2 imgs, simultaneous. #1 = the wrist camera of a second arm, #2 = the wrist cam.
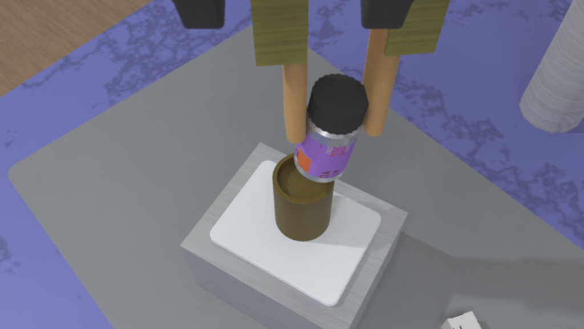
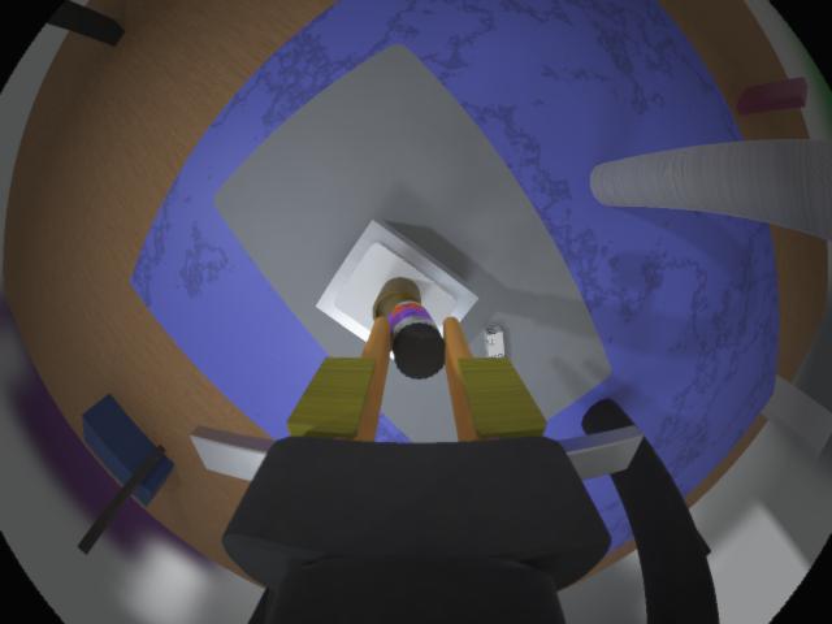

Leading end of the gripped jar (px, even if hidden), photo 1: (319, 162)
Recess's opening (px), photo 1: (303, 176)
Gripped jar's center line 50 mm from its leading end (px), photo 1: (340, 96)
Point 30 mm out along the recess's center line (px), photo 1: (304, 142)
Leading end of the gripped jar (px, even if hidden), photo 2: (408, 320)
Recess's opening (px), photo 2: (396, 313)
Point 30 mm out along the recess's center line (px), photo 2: (393, 330)
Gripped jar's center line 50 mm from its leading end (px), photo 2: (421, 355)
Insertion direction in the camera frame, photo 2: [0.00, -0.30, 0.95]
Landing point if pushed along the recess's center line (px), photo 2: (408, 314)
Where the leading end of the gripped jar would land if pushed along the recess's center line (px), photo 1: (318, 176)
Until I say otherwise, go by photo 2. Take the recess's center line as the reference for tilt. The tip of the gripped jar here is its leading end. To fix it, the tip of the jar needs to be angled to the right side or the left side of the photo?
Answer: It needs to be angled to the right side.
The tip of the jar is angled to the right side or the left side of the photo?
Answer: It is angled to the left side.
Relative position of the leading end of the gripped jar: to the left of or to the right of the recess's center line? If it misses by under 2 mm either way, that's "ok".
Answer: Right
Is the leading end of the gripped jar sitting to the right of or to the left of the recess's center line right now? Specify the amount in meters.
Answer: Right, 0.0080 m
